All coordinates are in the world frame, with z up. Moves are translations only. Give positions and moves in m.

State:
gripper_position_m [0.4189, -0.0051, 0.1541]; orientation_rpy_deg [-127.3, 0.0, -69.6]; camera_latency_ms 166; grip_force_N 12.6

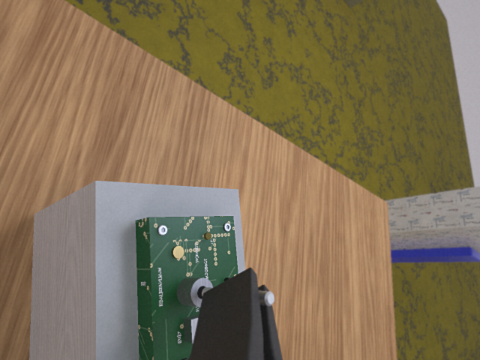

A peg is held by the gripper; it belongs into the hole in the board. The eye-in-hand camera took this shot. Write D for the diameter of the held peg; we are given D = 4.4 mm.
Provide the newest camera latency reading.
166 ms
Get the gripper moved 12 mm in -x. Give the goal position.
[0.4069, -0.0051, 0.1541]
